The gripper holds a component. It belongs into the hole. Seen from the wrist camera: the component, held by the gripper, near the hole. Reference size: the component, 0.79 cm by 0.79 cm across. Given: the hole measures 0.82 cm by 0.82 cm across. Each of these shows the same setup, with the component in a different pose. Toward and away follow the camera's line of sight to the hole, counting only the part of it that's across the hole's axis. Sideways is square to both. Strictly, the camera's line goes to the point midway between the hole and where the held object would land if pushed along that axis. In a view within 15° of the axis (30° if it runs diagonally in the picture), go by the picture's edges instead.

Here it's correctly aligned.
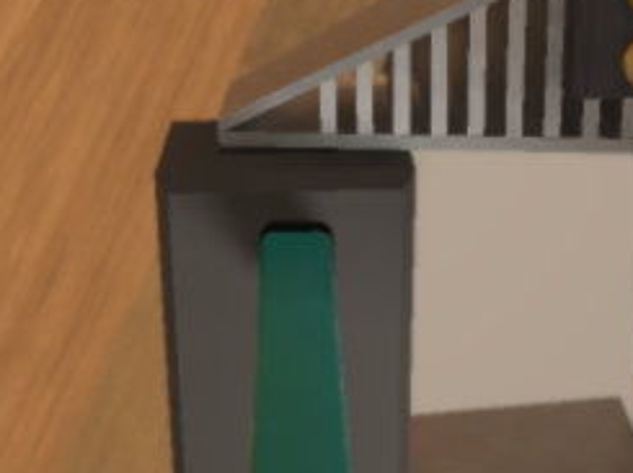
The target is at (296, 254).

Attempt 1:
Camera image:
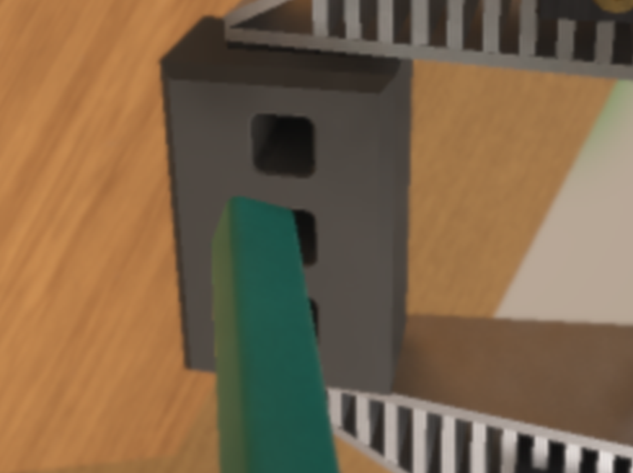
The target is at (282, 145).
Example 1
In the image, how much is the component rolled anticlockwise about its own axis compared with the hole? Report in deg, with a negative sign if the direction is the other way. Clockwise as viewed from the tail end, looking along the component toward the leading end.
-21.1
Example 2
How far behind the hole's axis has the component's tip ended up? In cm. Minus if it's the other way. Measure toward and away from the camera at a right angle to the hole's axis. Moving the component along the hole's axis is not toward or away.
0.25
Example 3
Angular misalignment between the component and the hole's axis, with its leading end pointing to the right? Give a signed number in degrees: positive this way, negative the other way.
-17.0

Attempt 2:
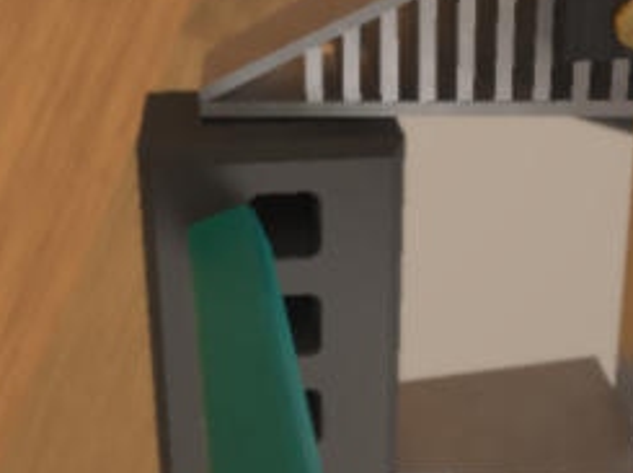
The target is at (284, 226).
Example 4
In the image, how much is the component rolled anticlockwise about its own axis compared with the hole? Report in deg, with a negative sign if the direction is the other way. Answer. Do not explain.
20.1
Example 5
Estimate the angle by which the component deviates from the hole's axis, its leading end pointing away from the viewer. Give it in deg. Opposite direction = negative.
-2.1
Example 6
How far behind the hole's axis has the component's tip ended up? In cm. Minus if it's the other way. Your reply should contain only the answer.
0.09
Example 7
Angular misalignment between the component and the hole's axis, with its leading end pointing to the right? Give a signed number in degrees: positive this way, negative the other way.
-3.8

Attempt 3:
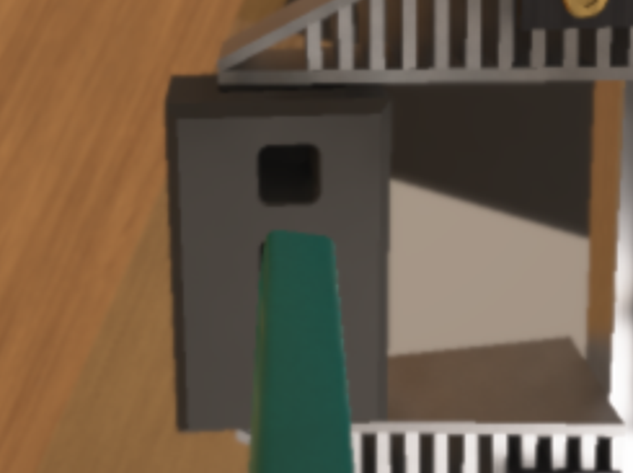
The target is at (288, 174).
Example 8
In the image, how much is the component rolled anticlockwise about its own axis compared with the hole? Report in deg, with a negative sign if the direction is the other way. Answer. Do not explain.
-8.8
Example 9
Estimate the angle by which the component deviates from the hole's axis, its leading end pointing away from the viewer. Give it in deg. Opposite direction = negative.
-4.6
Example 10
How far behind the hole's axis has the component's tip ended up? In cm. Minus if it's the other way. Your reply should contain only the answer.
0.40
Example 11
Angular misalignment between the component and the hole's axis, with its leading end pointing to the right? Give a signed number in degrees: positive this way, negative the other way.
4.5

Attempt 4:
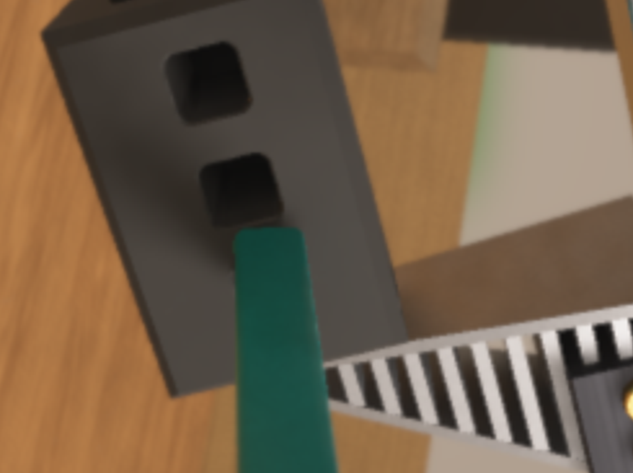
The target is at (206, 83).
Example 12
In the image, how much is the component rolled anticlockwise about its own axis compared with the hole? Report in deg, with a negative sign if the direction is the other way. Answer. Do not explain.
-14.1
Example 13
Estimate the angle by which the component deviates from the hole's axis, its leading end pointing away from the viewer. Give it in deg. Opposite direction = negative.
-0.6
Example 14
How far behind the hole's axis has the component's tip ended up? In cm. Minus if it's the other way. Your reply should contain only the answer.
1.94
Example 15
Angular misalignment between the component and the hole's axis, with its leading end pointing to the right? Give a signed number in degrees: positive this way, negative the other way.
-3.3

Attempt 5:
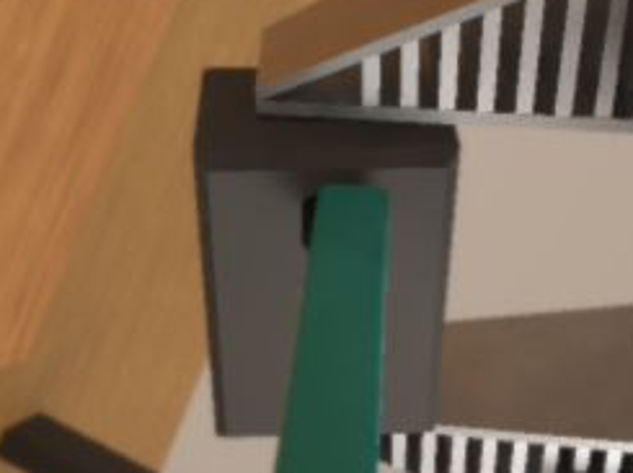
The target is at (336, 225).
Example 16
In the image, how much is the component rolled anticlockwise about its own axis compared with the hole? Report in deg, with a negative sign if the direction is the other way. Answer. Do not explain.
0.0
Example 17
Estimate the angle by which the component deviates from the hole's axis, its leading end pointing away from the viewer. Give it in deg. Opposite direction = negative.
6.7
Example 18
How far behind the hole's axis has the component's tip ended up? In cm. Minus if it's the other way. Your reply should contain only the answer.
-0.33
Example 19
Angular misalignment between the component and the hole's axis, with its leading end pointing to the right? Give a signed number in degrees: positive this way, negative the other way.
6.2

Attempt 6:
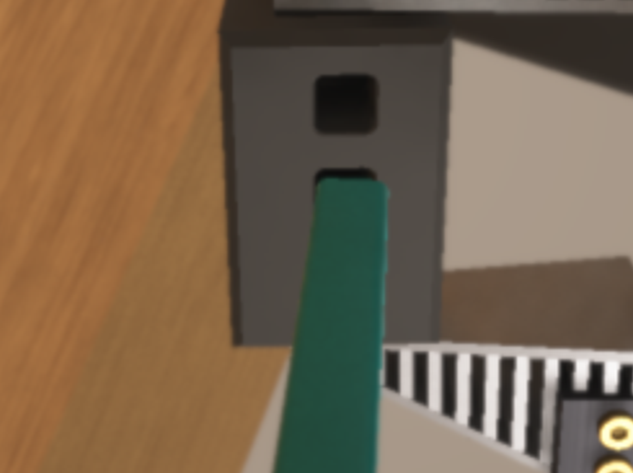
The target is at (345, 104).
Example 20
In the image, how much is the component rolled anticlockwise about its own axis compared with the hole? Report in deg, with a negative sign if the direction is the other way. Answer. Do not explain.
0.0
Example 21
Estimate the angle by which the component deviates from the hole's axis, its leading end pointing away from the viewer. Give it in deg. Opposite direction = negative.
-4.8
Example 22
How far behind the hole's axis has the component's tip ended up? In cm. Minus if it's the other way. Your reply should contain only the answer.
0.39
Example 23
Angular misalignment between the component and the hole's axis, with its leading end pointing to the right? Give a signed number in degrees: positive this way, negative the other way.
7.2

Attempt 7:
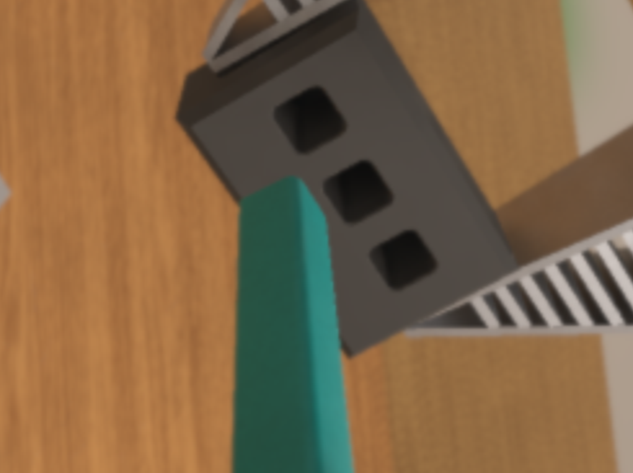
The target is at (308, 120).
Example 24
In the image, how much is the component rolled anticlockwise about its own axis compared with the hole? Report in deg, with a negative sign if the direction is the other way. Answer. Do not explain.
-3.0
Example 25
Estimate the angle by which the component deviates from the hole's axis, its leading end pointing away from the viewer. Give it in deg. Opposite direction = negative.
-5.5
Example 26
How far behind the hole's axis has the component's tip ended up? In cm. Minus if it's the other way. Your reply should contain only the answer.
-0.12
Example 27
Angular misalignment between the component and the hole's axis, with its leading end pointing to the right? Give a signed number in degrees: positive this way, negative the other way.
-0.9
